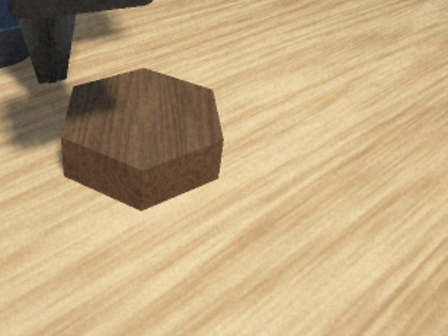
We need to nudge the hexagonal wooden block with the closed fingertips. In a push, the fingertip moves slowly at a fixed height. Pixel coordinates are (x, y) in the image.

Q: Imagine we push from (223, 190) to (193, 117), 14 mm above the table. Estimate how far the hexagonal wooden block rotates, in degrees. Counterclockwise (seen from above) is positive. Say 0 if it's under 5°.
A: 33

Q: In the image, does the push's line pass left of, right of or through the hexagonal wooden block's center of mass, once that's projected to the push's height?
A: Right of it

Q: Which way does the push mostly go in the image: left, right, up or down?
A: up
